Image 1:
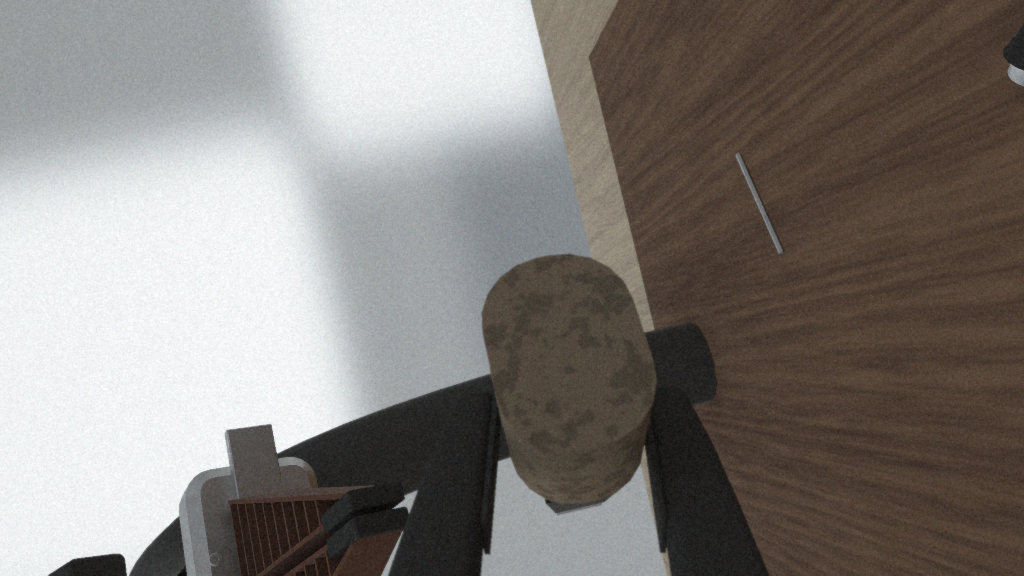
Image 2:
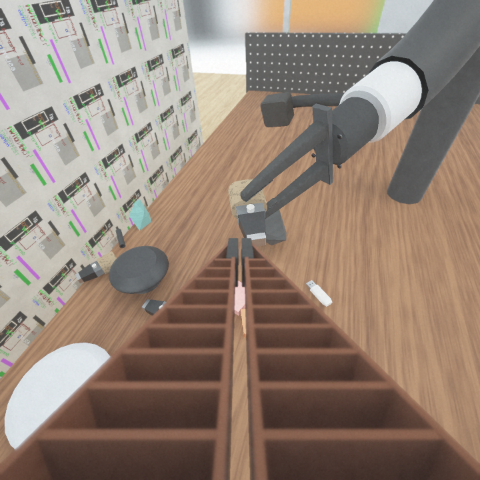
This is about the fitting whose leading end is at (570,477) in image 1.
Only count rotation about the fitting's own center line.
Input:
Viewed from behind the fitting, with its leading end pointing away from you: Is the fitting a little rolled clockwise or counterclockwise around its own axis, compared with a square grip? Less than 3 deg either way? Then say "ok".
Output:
counterclockwise
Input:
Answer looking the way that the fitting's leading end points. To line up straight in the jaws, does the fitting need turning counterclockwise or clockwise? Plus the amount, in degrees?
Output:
12 deg clockwise
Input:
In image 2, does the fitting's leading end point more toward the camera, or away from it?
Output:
toward
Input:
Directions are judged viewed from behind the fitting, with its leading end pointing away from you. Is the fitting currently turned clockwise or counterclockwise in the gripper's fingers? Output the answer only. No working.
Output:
counterclockwise
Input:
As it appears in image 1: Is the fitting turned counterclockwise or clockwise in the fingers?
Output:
counterclockwise
